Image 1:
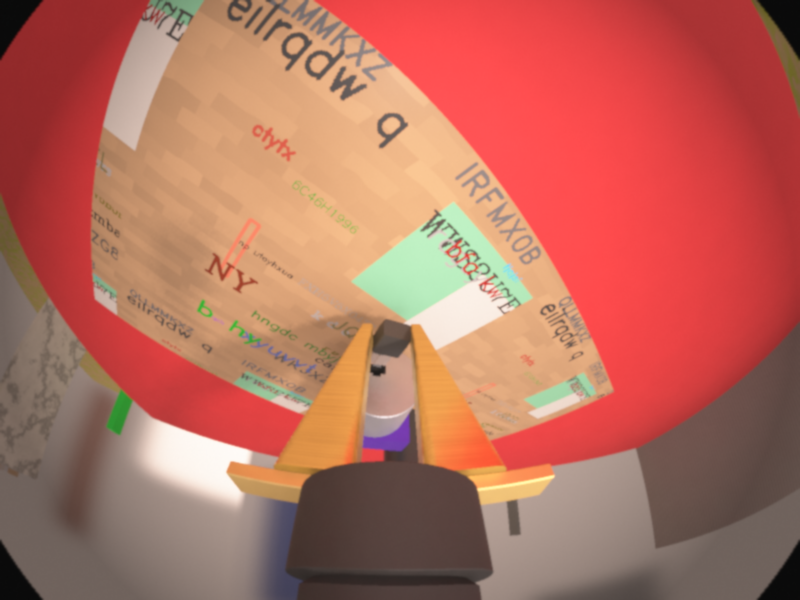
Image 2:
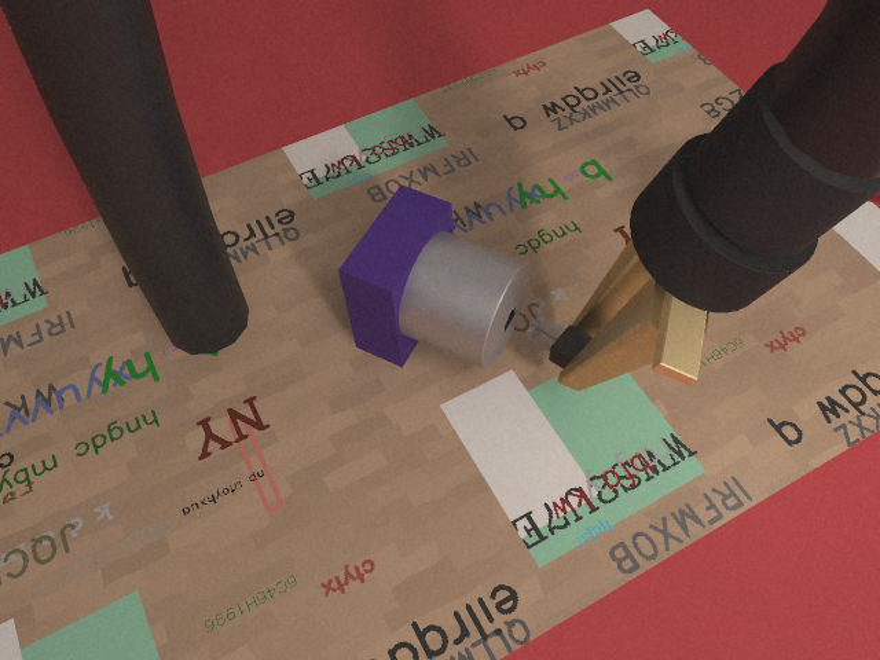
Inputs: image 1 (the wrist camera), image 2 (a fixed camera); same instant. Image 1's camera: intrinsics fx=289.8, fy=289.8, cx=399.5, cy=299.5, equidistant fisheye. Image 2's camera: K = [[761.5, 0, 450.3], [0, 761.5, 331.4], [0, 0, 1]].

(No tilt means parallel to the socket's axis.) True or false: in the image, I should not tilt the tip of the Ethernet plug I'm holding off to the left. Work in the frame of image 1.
True

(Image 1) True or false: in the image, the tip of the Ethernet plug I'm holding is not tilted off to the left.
False
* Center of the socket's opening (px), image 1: (377, 369)
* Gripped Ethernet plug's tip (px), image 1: (376, 359)
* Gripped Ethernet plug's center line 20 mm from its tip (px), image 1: (388, 343)
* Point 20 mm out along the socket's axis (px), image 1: (381, 353)
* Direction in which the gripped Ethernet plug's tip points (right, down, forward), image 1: [-0.40, 0.63, 0.66]
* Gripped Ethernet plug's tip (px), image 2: (533, 326)
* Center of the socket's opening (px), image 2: (509, 319)
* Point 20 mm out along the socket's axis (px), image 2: (547, 335)
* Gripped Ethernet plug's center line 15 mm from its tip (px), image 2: (559, 341)
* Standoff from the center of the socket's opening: 12 mm
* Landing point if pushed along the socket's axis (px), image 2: (511, 316)
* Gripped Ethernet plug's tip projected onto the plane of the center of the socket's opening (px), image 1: (374, 368)
